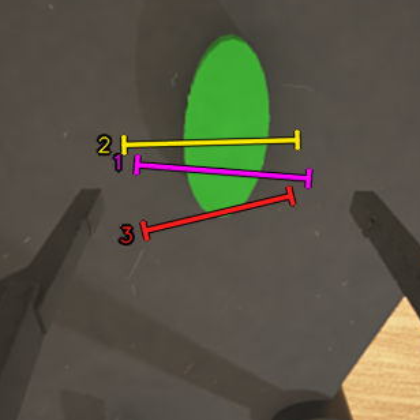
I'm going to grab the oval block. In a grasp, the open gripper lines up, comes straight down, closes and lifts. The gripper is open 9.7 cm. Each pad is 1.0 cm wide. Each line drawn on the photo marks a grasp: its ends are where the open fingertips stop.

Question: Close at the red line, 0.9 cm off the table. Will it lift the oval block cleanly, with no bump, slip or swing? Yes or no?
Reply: No
